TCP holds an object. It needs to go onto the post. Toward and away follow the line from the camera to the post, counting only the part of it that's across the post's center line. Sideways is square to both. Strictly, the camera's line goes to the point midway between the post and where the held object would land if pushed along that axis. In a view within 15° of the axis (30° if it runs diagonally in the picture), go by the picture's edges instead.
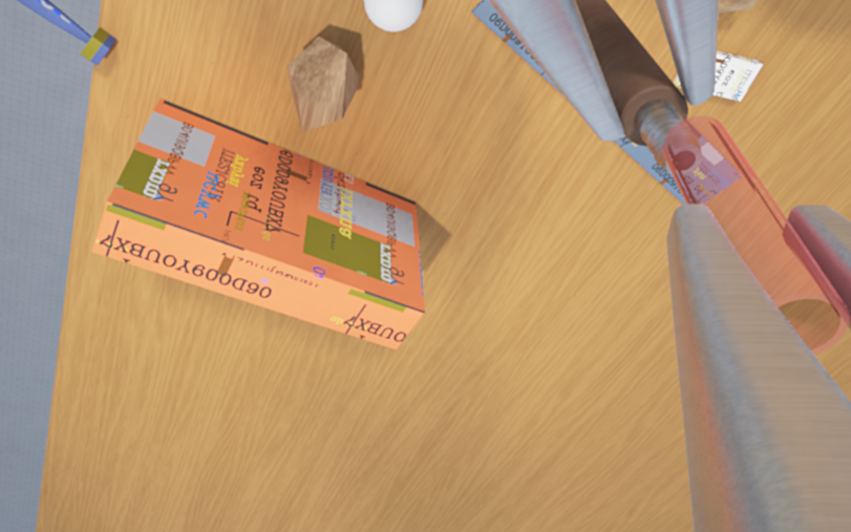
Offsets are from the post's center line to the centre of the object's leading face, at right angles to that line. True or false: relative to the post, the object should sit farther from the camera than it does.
True

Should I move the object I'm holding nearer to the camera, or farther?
I should move it farther.

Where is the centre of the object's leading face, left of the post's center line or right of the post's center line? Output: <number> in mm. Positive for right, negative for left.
3.4

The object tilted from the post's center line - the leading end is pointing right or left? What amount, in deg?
Right, 3°

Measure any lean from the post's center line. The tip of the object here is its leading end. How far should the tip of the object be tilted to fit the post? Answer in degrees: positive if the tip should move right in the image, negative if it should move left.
-3°
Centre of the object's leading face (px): (694, 143)
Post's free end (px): (683, 160)
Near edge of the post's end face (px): (675, 148)
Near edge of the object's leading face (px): (679, 121)
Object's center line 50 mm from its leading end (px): (790, 312)
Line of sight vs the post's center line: 35°
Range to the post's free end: 15.1 cm
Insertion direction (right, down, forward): [0.03, -0.57, 0.82]

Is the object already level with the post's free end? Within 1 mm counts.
No
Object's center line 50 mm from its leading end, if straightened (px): (817, 310)
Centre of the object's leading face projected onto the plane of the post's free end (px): (687, 134)
